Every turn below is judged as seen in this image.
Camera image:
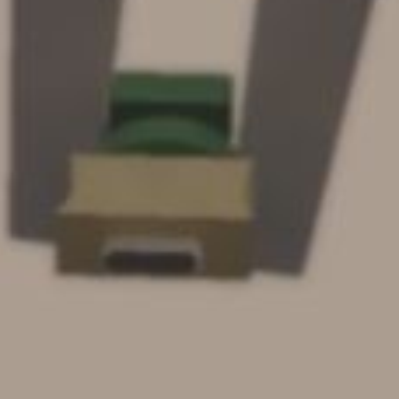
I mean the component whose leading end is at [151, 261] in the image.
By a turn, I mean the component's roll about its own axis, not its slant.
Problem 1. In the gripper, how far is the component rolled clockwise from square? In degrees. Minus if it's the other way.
-6
